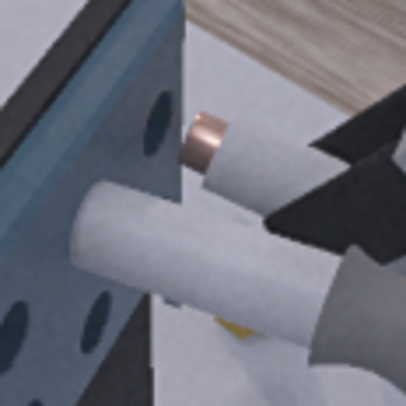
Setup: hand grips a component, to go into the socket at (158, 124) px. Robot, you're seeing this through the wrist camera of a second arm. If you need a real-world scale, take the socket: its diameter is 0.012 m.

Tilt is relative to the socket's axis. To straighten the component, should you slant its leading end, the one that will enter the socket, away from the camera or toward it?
away

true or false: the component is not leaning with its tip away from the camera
true

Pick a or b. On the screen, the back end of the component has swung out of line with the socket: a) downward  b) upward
a

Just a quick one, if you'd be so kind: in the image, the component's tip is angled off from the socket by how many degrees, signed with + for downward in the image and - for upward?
-8°

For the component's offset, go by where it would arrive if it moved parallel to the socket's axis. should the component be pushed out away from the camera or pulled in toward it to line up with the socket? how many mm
pulled in toward the camera, 9.3 mm
